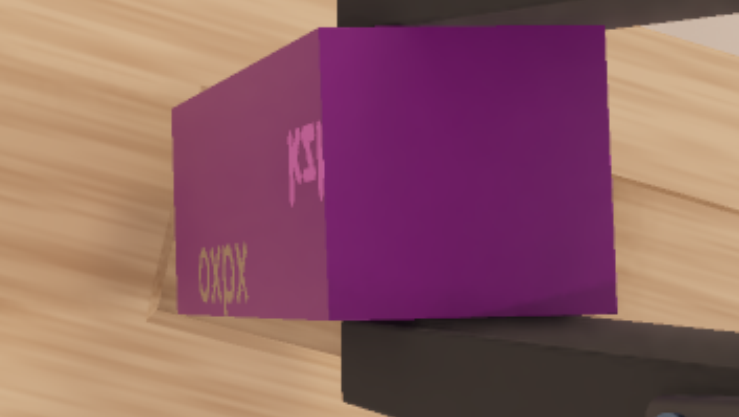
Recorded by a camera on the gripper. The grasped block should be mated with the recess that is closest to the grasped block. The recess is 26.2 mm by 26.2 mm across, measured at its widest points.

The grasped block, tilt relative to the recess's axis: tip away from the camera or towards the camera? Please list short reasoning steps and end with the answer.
If it were straight, the grasped block would be seen about 22° from end-on
It's seen about 13° from end-on
Its tail end leans 22 - 13 = 9° towards the camera, so its tip points away from the camera
So: away
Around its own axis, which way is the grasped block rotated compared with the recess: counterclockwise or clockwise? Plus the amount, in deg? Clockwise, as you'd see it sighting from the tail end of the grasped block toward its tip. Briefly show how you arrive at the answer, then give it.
Across its tip, its midline runs from (272, 107) to (279, 312)
Matched to the recess, that would run from (299, 110) to (252, 309)
So it's rolled about 15° counterclockwise
So: counterclockwise, 15°
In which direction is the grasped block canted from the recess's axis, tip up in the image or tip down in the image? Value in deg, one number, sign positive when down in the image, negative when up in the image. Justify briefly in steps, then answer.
Tip at (276, 209)
50 mm back along its center line: (401, 184)
If it were straight, that would be at (482, 202)
The difference has a component of 19.5 px up in the image
At about 10.82 px/mm, that's 19.5 / 10.82 = 1.8 mm
Its tail end leans asin(1.8 / 50) = 2° that way, so its tip points down in the image
So: 2
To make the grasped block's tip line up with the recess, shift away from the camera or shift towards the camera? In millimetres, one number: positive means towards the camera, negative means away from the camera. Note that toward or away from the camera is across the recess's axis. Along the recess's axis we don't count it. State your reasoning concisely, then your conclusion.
Tip at (276, 209), recess at (284, 232)
Gap along the axis ≈ 10.2 mm
Pushed straight in, it lands at (244, 210)
Its miss has a component of 39.3 px towards the camera
Scale that way ≈ 7.63 px/mm
Offset = 39.3 / 7.63 = 5.2 mm
So: -5.2
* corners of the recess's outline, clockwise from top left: (210, 103), (402, 157), (356, 360), (162, 310)
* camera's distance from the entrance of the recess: 24.3 cm
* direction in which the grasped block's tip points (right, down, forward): [-0.05, 0.06, 1.00]
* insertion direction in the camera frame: [-0.20, 0.03, 0.98]
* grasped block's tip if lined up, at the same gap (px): (317, 232)
